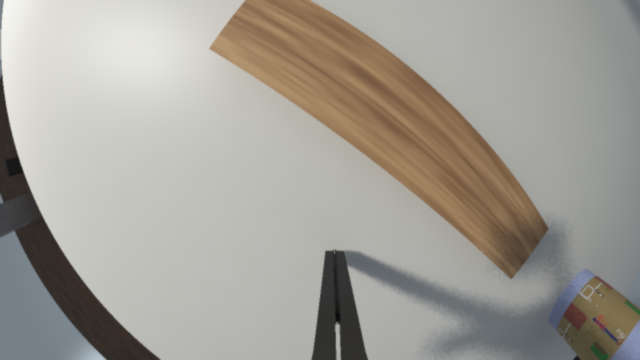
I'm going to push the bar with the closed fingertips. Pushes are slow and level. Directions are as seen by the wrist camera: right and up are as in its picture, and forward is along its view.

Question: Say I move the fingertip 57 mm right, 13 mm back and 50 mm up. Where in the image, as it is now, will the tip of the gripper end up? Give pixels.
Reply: (466, 138)

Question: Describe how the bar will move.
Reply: It slides, and turns counterclockwise by about 25° (seen from above).
